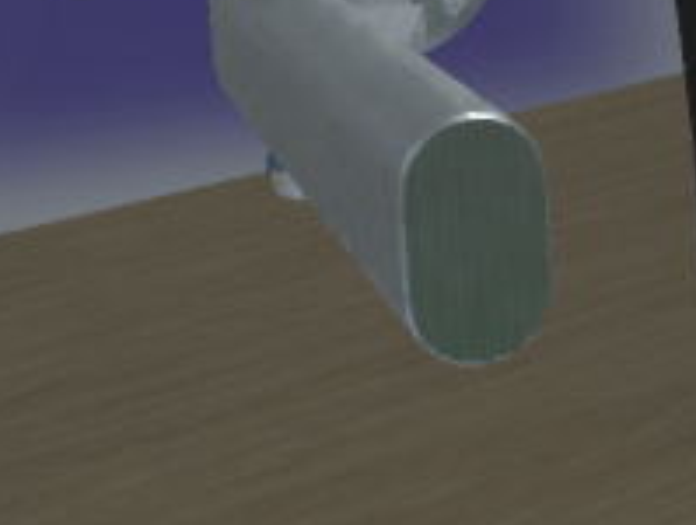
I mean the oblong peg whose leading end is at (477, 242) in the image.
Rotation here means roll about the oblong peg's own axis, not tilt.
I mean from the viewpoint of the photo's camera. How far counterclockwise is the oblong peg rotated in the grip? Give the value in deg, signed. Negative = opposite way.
-2
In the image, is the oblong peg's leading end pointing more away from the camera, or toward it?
Toward
